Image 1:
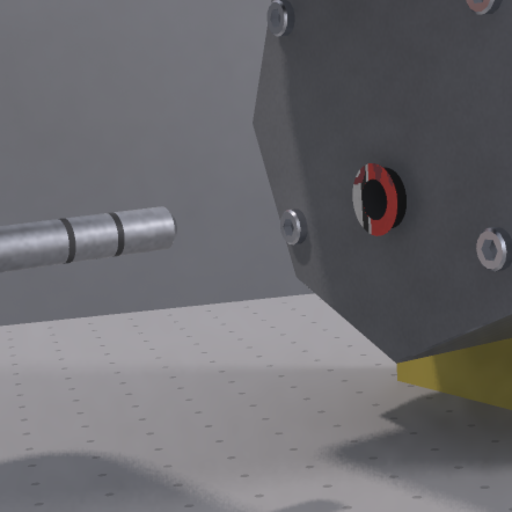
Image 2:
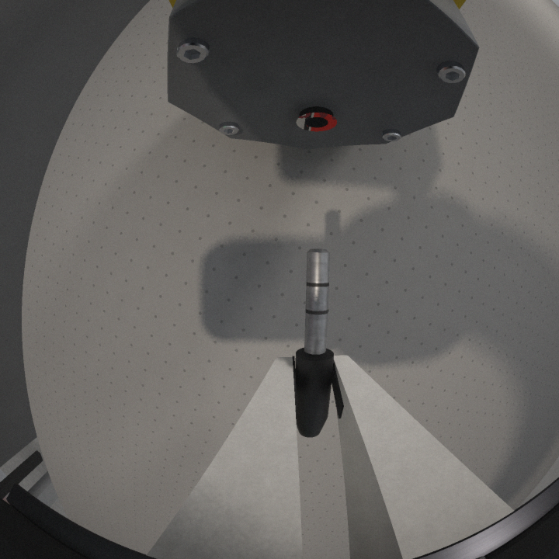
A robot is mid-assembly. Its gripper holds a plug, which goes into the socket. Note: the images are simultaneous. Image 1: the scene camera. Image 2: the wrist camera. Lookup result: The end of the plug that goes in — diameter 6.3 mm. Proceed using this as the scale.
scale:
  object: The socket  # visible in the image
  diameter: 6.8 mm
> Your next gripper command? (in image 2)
It's lined up and straight, so guide it straight in.
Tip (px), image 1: (169, 227)
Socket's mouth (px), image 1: (374, 199)
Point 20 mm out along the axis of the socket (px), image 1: (272, 213)
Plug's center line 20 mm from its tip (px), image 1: (43, 243)
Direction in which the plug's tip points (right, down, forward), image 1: [0.82, -0.12, 0.56]
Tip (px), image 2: (318, 249)
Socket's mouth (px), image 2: (316, 122)
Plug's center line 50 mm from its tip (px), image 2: (311, 409)
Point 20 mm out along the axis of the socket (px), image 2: (318, 184)
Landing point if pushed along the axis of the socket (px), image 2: (316, 122)
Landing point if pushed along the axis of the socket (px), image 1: (374, 200)
